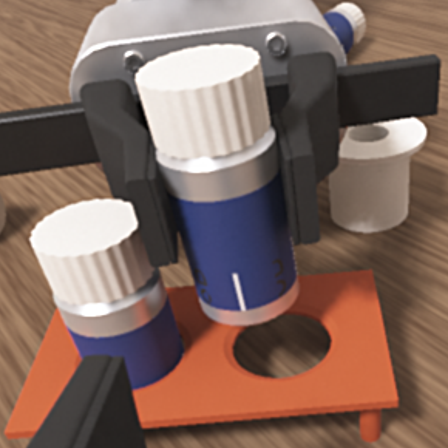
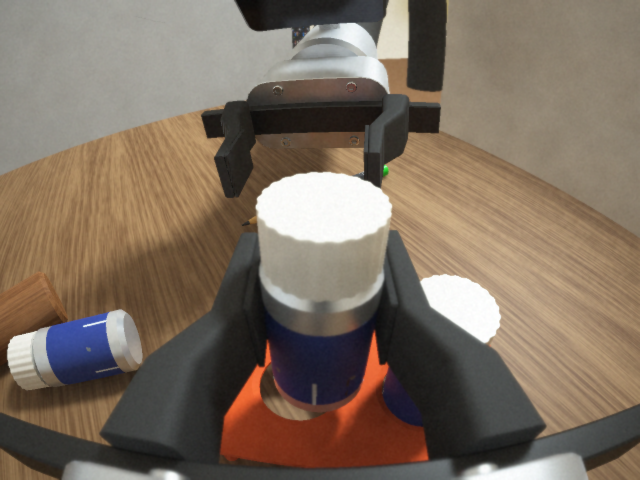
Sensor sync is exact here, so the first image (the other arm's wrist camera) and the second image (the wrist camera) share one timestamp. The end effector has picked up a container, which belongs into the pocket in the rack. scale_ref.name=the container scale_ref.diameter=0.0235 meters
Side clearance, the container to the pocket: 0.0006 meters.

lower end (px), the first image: (251, 299)
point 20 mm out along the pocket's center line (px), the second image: (295, 341)
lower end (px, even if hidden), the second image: (318, 376)
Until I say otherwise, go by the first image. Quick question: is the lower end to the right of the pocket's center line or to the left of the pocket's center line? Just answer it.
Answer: left
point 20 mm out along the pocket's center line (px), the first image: (271, 272)
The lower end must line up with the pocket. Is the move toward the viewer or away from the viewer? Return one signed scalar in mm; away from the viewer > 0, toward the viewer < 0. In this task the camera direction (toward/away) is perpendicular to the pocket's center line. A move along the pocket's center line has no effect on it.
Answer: -4
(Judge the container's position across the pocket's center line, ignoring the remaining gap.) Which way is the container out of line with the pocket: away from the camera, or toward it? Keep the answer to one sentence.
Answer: It is out of line away from the camera.
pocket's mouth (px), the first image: (281, 339)
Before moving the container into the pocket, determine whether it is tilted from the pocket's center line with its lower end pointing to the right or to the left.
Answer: right
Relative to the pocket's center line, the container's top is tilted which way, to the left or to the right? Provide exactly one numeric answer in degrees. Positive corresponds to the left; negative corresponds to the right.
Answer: 2
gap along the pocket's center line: 10 mm
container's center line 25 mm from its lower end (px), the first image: (229, 205)
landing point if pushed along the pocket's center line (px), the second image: (319, 394)
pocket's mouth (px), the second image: (300, 381)
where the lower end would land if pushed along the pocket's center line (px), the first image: (257, 331)
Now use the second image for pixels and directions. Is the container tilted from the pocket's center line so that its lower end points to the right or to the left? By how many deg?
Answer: 2° left
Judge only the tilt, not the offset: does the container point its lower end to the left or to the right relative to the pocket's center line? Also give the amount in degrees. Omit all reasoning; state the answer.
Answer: 2° left
